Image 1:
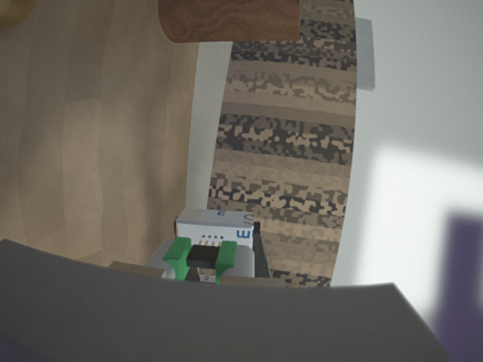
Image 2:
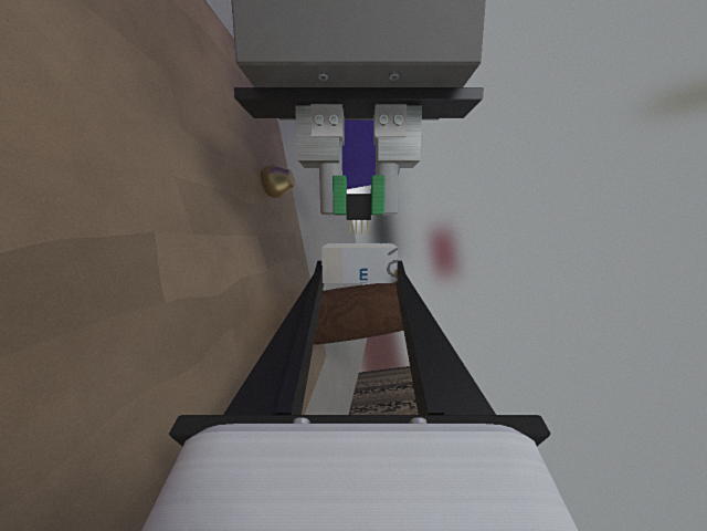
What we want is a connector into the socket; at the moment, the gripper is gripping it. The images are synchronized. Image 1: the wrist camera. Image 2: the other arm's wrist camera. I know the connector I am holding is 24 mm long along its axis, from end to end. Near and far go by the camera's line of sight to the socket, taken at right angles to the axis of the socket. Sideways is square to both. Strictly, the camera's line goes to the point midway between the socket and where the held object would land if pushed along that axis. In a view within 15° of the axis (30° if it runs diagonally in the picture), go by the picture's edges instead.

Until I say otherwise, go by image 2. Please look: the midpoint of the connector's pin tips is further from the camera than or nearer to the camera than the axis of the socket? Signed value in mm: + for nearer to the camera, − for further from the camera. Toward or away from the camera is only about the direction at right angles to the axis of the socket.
0

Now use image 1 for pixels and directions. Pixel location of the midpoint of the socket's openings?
x=212, y=236

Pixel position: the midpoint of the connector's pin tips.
x=210, y=241

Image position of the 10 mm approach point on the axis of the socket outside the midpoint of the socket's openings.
x=209, y=244

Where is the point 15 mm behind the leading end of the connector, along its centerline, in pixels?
x=205, y=255

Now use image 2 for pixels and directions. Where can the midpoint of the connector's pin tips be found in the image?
x=358, y=233

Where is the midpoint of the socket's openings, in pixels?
x=358, y=243

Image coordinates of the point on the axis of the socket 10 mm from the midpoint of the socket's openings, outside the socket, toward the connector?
x=358, y=227

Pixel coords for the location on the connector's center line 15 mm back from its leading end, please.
x=358, y=208

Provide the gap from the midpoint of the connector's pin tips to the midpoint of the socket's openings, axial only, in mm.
6

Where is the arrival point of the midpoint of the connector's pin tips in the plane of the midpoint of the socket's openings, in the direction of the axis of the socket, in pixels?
x=358, y=243

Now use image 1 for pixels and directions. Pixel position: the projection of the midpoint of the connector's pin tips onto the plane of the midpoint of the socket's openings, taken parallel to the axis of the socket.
x=212, y=236
